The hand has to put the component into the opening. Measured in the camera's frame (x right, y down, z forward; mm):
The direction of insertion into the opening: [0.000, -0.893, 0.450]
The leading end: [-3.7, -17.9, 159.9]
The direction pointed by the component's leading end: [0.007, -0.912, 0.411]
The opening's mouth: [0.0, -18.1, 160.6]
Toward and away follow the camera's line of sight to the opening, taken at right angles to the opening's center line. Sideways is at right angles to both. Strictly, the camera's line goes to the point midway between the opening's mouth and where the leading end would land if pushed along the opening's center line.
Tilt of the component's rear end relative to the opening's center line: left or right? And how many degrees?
Left, 0.4°
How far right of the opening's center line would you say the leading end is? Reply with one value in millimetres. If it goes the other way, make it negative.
-4
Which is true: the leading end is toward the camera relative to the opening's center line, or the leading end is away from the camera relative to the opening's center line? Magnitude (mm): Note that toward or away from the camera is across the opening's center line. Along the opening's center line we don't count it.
Toward, 1 mm
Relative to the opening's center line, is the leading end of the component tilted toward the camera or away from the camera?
Toward
